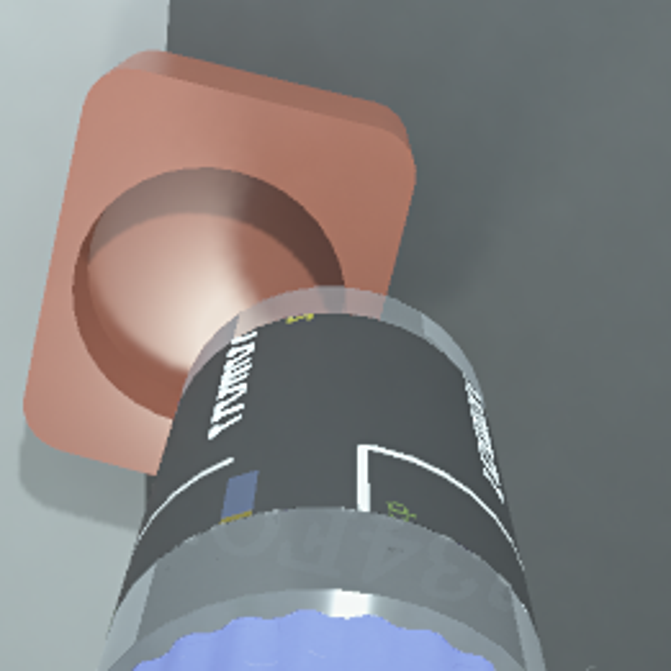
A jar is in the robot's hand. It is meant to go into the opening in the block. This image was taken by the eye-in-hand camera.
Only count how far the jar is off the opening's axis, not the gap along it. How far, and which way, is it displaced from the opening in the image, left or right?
26.5 mm right
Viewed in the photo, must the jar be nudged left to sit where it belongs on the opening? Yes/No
Yes
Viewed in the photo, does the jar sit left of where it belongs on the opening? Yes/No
No
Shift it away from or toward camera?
Toward
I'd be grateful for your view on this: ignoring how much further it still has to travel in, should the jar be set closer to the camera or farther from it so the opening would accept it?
closer
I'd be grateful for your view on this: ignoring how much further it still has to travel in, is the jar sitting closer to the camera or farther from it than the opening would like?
farther
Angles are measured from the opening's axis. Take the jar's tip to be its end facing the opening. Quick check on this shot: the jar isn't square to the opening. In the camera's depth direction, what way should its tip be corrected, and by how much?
Away from the camera, 3°
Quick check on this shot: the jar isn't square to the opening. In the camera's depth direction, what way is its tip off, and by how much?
Toward the camera, 3°
